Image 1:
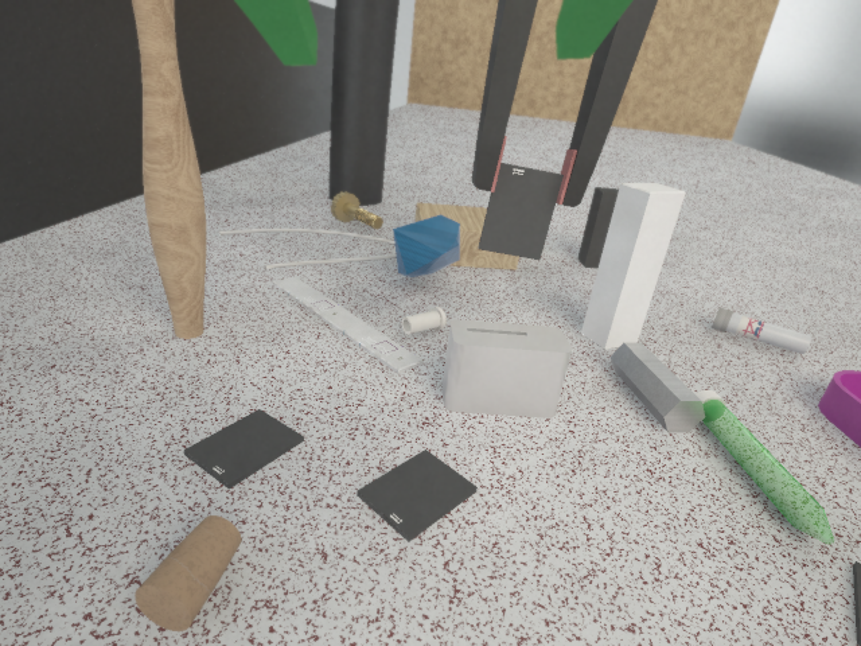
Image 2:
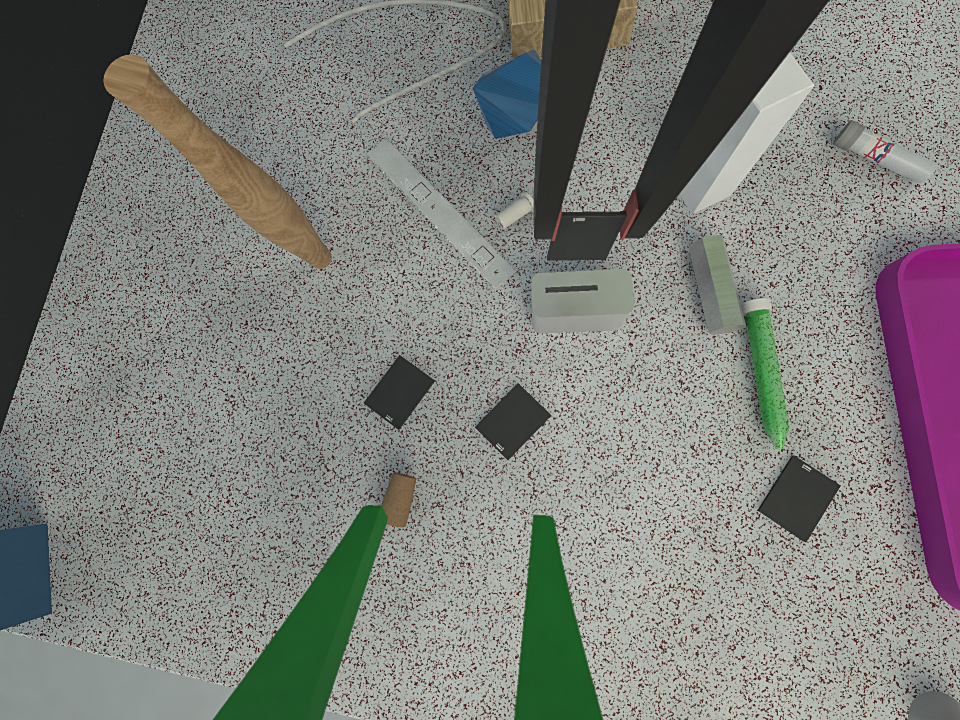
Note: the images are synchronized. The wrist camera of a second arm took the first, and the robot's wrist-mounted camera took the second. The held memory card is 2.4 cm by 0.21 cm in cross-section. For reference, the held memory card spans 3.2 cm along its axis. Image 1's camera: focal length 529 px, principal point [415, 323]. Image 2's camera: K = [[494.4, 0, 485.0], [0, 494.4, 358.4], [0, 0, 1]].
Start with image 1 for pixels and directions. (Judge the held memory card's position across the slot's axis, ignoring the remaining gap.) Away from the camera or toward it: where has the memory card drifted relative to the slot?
Away from it
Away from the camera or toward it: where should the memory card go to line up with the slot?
Toward it
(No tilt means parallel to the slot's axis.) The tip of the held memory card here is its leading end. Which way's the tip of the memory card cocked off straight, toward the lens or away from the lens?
Toward
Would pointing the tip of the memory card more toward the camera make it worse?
Yes
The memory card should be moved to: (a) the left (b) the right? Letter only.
b
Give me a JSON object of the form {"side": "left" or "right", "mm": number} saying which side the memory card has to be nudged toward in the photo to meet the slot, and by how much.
{"side": "right", "mm": 1}
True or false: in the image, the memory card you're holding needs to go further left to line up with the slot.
False
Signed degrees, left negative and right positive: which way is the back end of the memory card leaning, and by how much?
+3.9°
